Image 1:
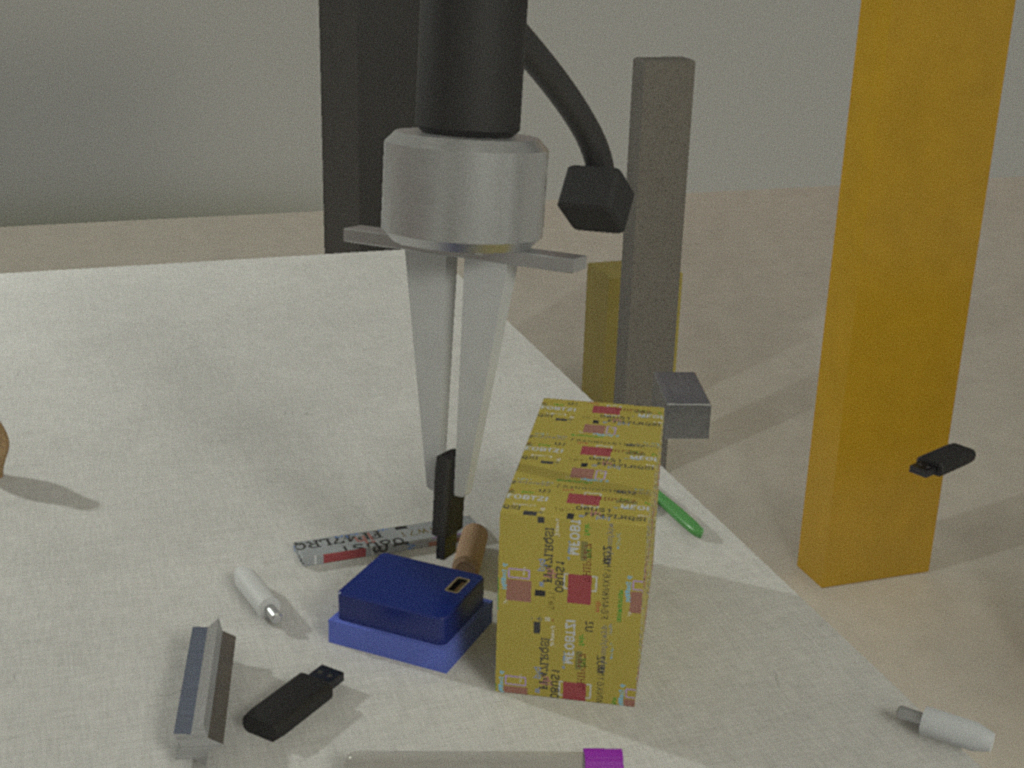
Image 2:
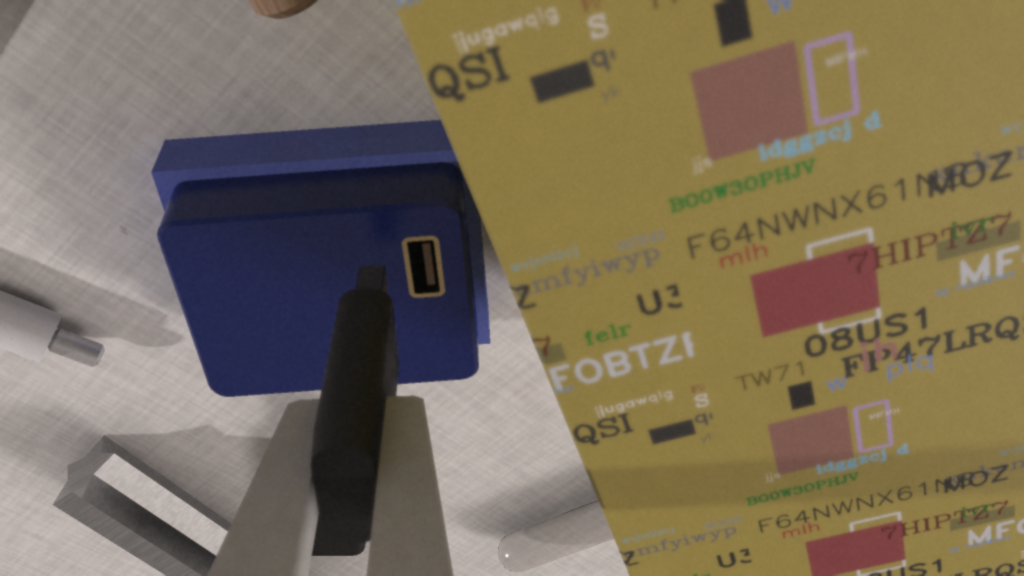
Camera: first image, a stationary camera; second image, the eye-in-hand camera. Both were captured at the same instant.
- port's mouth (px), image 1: [457, 585]
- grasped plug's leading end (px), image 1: [446, 555]
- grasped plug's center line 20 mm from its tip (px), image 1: [448, 514]
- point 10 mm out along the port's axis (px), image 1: [457, 565]
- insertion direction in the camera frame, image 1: [-0.03, 0.94, 0.35]
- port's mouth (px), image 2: [423, 267]
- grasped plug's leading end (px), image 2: [375, 294]
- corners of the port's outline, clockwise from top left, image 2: [406, 241], [433, 239], [440, 292], [414, 294]
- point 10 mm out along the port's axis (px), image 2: [423, 302]
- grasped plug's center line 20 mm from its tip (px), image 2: [365, 364]
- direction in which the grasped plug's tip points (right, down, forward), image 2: [-0.04, -0.55, 0.84]
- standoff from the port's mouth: 11.5 mm
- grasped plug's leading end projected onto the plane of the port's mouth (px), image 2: [378, 254]
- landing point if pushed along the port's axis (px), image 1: [445, 577]
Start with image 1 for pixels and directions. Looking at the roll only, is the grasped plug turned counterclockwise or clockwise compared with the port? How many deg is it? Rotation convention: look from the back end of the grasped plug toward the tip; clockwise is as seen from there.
2 deg clockwise
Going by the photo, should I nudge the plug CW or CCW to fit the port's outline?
Nudge it 2° CCW.
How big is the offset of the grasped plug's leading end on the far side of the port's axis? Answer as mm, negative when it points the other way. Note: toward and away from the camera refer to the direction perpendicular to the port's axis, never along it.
6.8
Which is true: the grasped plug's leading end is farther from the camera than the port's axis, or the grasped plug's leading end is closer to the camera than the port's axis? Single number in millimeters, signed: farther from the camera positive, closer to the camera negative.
6.8
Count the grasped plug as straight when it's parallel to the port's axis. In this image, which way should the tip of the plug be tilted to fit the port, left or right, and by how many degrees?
Right, 2 degrees
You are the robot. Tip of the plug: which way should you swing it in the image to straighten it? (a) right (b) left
a
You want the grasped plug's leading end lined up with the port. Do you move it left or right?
right
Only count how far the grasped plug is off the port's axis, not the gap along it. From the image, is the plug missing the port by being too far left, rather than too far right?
Yes
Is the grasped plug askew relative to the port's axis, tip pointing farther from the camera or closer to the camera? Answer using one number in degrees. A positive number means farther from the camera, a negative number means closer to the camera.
-6
